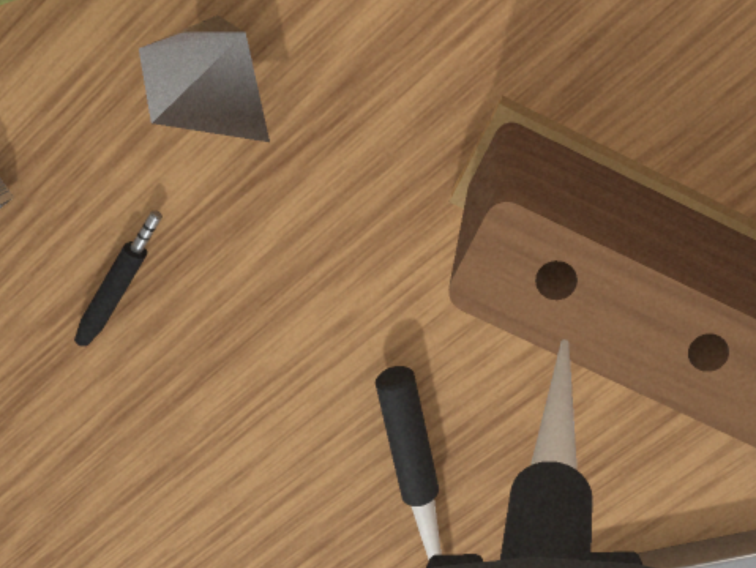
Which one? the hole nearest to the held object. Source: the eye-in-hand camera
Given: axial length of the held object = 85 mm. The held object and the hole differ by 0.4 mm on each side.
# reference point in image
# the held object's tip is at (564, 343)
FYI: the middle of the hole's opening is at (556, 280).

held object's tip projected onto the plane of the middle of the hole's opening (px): (561, 302)
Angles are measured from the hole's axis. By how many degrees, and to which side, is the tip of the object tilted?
5° to the right
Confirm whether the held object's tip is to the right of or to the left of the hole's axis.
right
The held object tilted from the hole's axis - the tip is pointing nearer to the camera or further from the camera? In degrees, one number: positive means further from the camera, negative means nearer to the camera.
-2
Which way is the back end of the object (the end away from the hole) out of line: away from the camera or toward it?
Away from the camera
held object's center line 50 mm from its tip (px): (548, 530)
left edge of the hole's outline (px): (535, 282)
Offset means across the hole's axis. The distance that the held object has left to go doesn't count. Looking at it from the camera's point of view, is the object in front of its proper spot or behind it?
behind
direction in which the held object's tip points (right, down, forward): [0.07, -0.25, 0.96]
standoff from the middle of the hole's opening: 18 mm
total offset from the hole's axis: 5 mm
